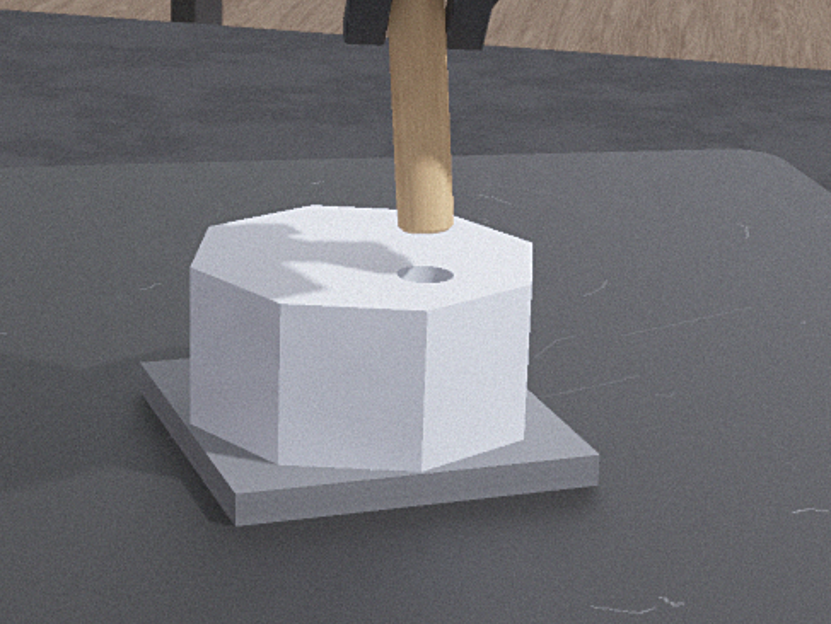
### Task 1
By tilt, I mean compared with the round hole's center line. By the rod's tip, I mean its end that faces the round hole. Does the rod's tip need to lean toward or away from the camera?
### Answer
It needs to lean away from the camera.

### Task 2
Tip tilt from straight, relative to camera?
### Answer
4° toward the camera.

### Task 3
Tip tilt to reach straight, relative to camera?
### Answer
4° away from the camera.

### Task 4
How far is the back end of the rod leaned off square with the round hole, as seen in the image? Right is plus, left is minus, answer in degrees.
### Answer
-5°

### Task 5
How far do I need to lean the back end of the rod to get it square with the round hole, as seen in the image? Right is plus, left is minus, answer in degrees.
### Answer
5°

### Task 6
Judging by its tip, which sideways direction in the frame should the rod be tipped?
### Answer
Left
